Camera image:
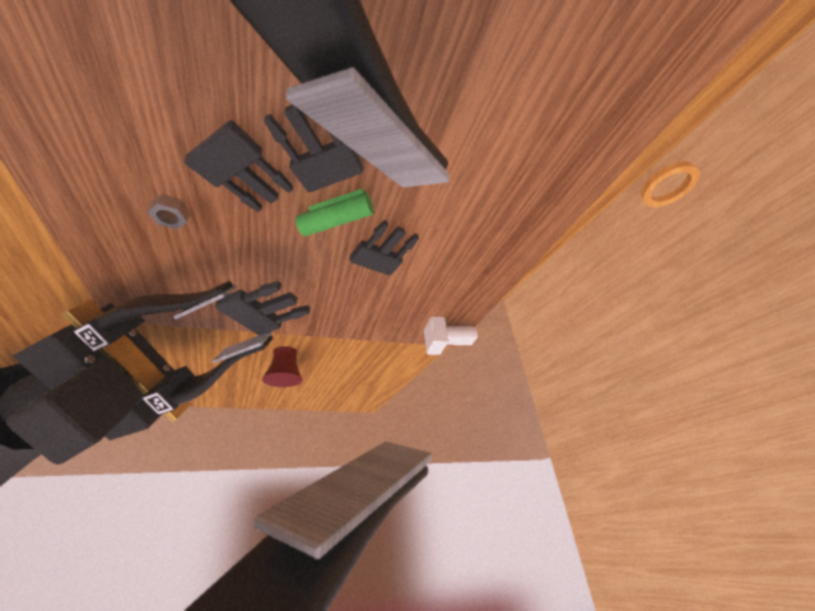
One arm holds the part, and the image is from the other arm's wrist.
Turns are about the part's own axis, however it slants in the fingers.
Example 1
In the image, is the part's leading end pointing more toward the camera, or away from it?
Toward
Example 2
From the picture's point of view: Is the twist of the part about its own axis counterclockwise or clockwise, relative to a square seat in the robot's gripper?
Counterclockwise
